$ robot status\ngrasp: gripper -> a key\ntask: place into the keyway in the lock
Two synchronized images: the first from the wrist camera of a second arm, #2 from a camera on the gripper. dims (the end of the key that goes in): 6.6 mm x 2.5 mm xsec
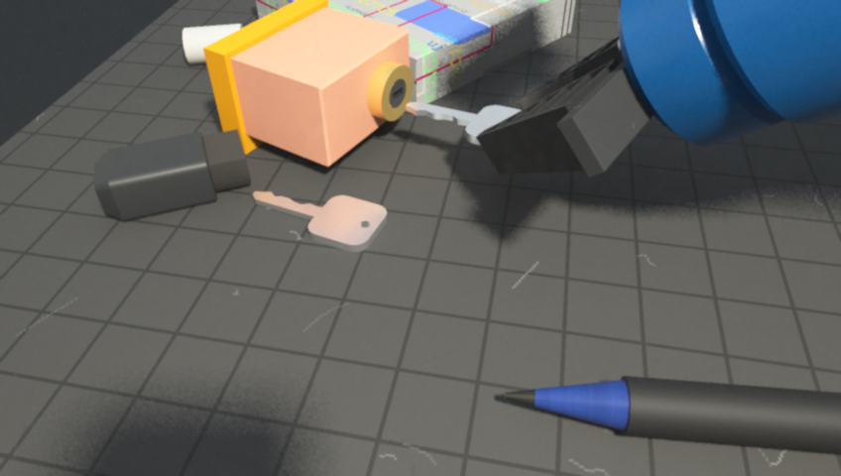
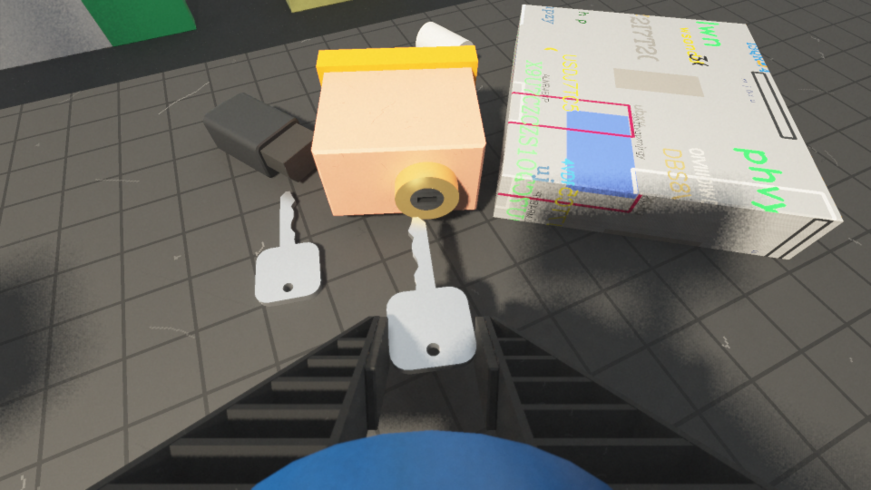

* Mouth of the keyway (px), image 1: (397, 93)
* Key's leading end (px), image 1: (407, 106)
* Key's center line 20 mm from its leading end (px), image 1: (450, 116)
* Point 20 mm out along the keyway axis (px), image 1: (438, 106)
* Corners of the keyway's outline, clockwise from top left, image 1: (392, 93), (402, 86), (402, 93), (393, 100)
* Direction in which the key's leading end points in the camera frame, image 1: [-0.87, -0.26, 0.41]
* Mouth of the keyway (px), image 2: (427, 199)
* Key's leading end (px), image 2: (415, 219)
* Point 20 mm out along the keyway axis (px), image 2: (430, 244)
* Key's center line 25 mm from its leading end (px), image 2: (423, 277)
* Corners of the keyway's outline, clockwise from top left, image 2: (417, 197), (436, 196), (436, 201), (417, 202)
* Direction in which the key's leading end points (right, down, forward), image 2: [-0.13, -0.79, 0.60]
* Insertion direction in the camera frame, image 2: [-0.06, -0.83, 0.55]
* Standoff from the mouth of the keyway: 7.8 mm
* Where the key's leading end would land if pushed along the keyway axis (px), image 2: (414, 203)
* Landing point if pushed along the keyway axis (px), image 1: (391, 101)

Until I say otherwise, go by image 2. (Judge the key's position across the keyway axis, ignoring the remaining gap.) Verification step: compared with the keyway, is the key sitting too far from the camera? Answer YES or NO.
YES

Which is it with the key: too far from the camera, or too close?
Too far from the camera, 1.6 mm.

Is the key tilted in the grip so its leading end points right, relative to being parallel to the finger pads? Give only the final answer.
No

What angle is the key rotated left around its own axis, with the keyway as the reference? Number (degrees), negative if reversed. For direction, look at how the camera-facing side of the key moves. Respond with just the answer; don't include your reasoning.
0

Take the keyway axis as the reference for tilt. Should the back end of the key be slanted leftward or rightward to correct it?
It should be slanted leftward.

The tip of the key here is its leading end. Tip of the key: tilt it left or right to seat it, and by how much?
Right by 4°

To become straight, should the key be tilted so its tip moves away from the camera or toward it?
It should be tilted so its tip moves toward the camera.

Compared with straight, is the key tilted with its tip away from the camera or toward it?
It's tilted with its tip away from the camera.

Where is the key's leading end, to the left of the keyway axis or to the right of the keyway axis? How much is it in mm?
Left, 4.7 mm

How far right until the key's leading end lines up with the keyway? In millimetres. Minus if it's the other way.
4.7

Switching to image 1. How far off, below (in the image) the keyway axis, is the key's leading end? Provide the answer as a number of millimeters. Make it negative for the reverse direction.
4.0
